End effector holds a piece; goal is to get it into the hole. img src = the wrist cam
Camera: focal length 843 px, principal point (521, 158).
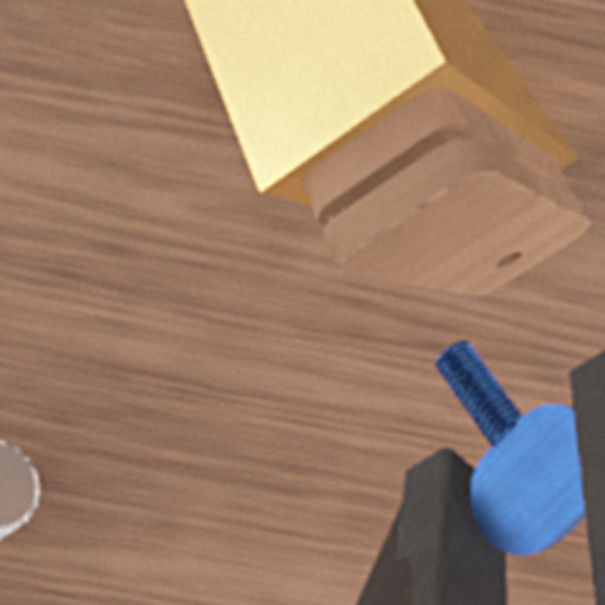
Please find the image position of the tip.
(452, 354)

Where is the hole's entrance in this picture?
(508, 260)

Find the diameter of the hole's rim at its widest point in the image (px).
31

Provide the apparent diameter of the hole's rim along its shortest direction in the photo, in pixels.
9

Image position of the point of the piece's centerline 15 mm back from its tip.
(527, 458)

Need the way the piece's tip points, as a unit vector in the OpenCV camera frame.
[-0.58, -0.62, 0.52]

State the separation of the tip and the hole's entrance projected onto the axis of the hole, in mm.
21.2

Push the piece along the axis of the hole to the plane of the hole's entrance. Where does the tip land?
(383, 202)

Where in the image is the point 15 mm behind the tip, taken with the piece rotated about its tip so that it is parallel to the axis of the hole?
(508, 477)

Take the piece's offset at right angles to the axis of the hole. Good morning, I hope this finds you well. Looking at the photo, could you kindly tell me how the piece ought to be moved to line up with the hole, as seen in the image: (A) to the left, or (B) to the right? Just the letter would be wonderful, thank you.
B

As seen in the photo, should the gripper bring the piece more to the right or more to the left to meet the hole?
It should bring it more to the right.

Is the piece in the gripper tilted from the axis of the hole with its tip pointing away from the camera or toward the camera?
away

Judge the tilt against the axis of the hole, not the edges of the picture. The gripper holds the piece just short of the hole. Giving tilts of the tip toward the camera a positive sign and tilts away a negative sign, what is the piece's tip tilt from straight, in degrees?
-11°

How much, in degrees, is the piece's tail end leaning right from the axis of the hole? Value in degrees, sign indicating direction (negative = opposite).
+11

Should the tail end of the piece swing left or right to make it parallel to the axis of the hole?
left

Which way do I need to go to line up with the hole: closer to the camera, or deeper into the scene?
Deeper into the scene.
